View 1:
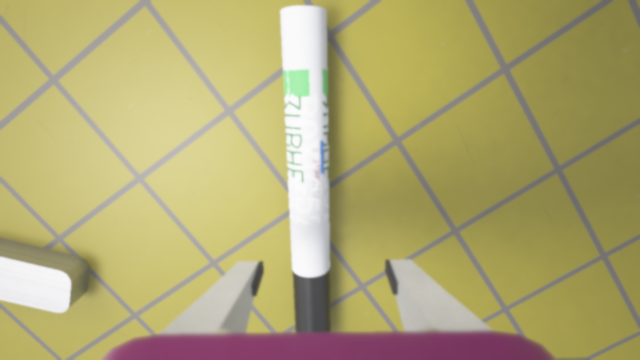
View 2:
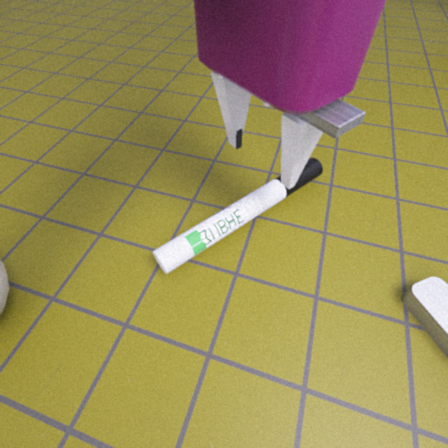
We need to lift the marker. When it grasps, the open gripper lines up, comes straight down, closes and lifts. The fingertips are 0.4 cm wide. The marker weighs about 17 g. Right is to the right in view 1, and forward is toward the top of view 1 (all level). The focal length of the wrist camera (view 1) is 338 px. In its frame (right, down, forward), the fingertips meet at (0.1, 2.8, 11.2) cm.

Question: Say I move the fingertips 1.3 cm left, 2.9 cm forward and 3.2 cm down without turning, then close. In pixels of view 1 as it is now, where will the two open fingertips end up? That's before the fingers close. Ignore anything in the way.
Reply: (241, 160) and (341, 158)

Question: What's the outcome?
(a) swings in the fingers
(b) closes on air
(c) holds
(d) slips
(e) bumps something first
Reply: c
